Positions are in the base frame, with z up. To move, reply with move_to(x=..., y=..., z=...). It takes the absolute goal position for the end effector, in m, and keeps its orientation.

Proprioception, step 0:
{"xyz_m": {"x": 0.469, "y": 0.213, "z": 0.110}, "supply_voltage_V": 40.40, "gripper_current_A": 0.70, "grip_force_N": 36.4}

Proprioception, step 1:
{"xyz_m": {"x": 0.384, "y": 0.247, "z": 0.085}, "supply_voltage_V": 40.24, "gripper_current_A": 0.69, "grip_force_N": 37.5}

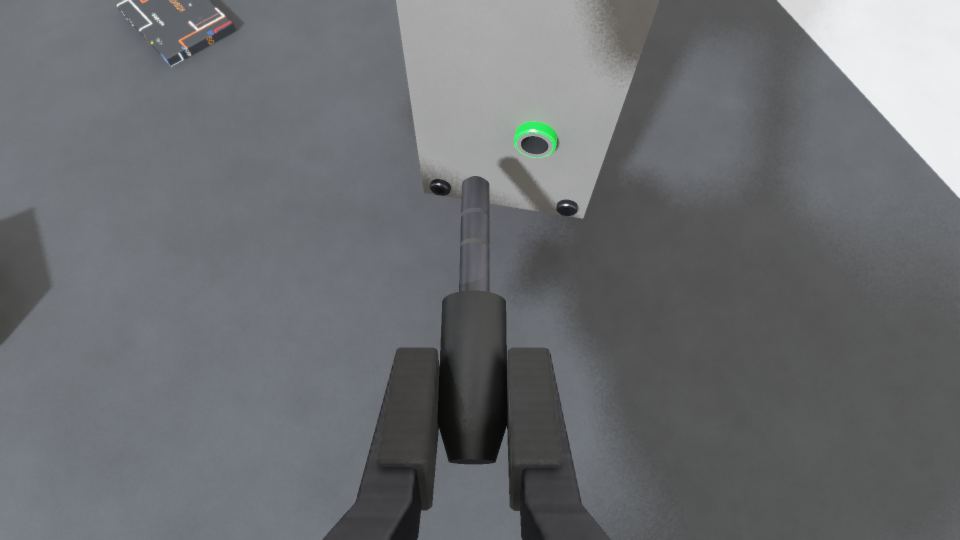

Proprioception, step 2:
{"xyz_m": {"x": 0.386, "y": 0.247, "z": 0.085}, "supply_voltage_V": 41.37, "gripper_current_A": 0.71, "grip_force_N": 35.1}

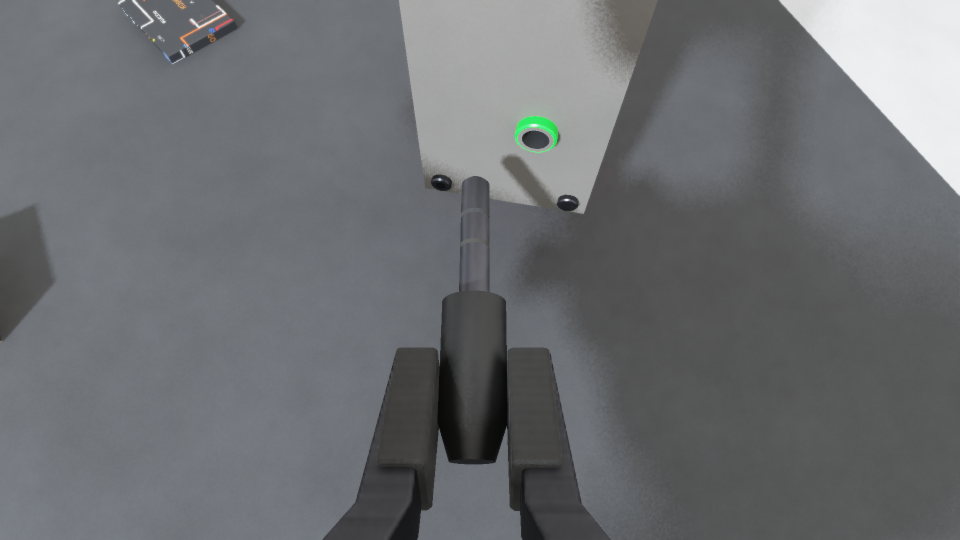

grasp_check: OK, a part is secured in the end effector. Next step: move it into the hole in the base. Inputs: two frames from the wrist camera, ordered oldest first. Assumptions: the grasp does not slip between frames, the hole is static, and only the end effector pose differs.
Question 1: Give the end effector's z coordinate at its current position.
0.085
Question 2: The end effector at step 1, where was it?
{"x": 0.384, "y": 0.247, "z": 0.085}
